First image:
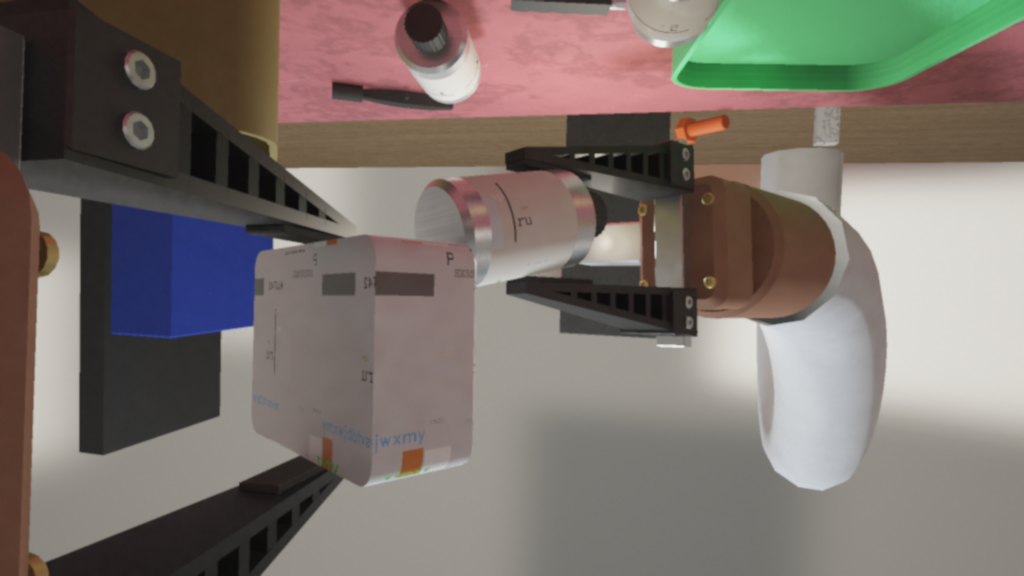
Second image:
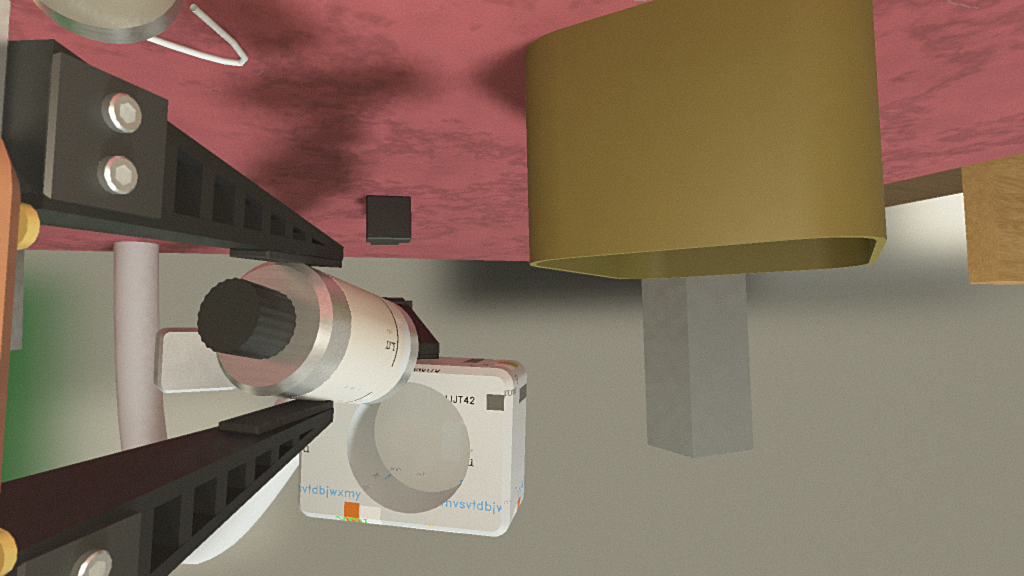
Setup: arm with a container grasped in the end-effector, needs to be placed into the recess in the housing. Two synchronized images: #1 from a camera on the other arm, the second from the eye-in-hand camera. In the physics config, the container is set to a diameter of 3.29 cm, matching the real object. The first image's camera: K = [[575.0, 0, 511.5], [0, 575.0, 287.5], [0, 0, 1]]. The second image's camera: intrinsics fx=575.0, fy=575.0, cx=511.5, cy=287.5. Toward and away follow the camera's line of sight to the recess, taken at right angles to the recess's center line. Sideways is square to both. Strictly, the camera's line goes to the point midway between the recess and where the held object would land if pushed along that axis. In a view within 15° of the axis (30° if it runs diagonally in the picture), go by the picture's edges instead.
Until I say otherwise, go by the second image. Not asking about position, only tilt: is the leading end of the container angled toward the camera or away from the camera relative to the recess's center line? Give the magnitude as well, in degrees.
0°
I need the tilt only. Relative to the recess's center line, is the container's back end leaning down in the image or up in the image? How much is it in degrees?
13° up
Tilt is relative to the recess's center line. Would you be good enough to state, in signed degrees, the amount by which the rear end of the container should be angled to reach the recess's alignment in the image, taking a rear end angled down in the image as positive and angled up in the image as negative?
+13°
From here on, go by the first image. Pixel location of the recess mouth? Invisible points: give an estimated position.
[395, 344]
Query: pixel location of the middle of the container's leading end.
[438, 236]
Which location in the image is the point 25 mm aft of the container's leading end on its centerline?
[507, 226]
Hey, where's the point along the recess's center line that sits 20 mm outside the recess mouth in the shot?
[451, 342]
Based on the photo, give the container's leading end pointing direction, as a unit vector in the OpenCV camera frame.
[-0.79, 0.18, -0.58]
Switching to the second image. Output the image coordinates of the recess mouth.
[407, 447]
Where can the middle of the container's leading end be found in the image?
[373, 351]
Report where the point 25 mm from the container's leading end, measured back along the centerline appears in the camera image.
[327, 339]
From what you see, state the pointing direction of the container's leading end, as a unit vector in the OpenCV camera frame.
[0.28, 0.23, 0.93]
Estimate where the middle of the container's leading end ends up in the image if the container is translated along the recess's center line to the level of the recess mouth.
[384, 349]
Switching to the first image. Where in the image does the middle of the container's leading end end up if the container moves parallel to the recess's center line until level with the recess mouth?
[414, 234]
